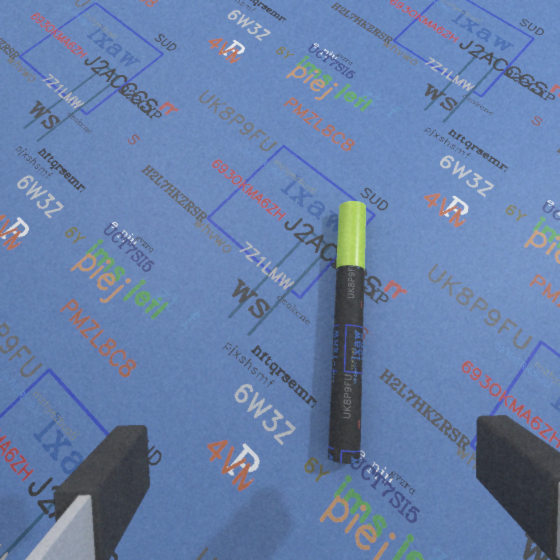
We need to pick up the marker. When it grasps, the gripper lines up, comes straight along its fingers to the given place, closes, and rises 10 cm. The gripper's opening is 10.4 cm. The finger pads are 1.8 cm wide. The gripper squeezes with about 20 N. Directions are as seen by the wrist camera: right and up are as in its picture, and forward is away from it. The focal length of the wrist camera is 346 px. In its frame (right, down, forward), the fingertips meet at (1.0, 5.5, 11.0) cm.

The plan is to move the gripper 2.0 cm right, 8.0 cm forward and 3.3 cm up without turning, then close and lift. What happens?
It's held firmly, and lifts cleanly.

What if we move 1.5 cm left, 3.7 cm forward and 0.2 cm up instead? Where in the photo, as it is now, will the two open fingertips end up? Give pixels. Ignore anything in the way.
(147, 406) and (392, 400)

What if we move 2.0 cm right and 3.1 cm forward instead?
(226, 417) and (480, 410)

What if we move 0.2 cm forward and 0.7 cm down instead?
(151, 474) and (472, 465)

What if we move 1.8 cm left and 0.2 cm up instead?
(92, 449) and (418, 440)
